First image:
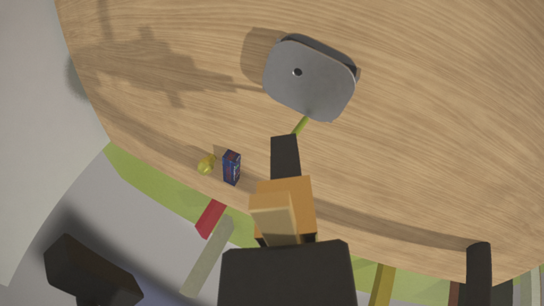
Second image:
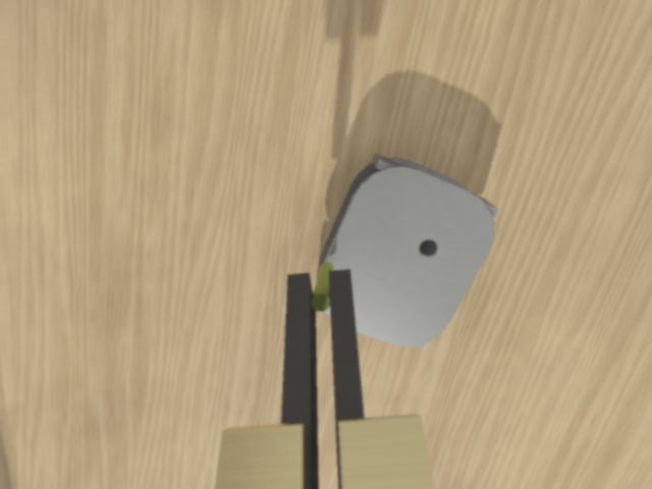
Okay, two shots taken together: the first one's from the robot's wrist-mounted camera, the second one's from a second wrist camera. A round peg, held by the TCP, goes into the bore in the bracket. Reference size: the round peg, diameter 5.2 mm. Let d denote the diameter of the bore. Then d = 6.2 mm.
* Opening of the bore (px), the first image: (297, 72)
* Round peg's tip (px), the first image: (305, 118)
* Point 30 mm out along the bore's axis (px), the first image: (282, 93)
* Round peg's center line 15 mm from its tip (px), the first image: (297, 130)
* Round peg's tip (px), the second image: (326, 269)
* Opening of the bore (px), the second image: (428, 248)
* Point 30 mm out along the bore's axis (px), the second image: (448, 282)
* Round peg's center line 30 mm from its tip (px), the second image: (322, 293)
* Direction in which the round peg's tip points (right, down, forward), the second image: [0.04, -0.19, 0.98]
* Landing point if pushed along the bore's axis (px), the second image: (327, 265)
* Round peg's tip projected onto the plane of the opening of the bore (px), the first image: (307, 115)

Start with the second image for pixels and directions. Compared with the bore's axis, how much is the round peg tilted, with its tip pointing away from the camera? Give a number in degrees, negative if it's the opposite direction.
9

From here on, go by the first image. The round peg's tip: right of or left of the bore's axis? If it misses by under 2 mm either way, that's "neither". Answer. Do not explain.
Right

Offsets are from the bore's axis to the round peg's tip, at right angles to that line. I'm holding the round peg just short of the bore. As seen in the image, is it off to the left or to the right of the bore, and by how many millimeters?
To the right, 21.9 mm
